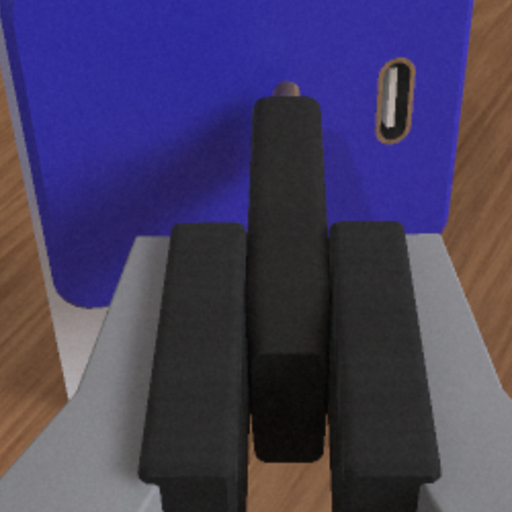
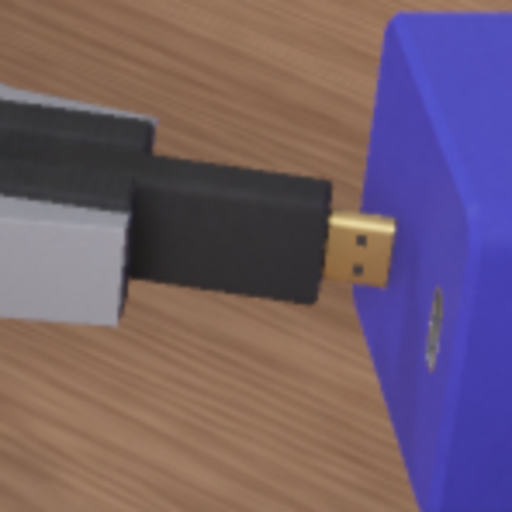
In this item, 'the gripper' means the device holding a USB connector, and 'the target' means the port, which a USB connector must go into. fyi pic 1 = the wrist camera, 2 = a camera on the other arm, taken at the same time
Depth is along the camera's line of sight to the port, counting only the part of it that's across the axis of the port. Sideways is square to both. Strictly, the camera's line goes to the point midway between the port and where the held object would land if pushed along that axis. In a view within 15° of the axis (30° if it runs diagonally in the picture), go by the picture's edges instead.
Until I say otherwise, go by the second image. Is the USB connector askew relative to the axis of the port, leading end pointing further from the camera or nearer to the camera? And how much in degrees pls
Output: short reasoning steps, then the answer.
If it were straight, the USB connector would be seen about 77° from end-on
It's seen about 90° from end-on
Its back end leans 90 - 77 = 13° further from the camera, so its leading end points nearer to the camera
Answer: 13 degrees nearer
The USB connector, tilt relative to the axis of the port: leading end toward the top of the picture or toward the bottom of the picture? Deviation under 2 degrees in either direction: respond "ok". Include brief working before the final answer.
Leading end at (392, 253)
20 mm back along its center line: (200, 225)
If it were straight, that would be at (200, 253)
The difference has a component of 28.9 px toward the top of the picture
At about 9.72 px/mm, that's 28.9 / 9.72 = 3.0 mm
Its back end leans asin(3.0 / 20) = 9° that way, so its leading end points toward the bottom of the picture
Answer: Down
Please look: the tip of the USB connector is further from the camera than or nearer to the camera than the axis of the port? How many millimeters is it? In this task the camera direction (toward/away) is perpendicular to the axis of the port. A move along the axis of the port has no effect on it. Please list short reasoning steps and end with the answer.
The second image: leading end at (392, 253), port at (435, 329)
The first image: leading end at (286, 119), port at (394, 102)
Let g be the gap along the axis, d the offset away from the second image's camera, and s the offset downward in the second image
s ≈ -7.7 mm
In the second image it looks 4.2 mm out along the axis: 0.97 g + 0.24 d = 4.2
In the first image it looks -9.2 mm across the axis (right is positive): -1.0 d + 0.01 s = -9.2
Solving: g = 2.1 mm, d = 9.1 mm
Answer: 9.1 mm further
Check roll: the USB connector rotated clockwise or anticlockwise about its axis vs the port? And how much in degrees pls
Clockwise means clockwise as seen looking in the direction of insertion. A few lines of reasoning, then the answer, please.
Across its leading end, its midline runs from (388, 286) to (397, 220)
Matched to the port, that would run from (388, 286) to (397, 220)
So it's rolled about 0°
Answer: 0 degrees
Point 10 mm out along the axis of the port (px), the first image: (431, 152)
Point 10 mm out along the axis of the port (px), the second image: (336, 329)
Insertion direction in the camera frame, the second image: [0.99, 0.01, 0.12]
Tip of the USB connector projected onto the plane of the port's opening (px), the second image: (413, 253)
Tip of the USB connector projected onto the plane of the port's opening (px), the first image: (281, 108)
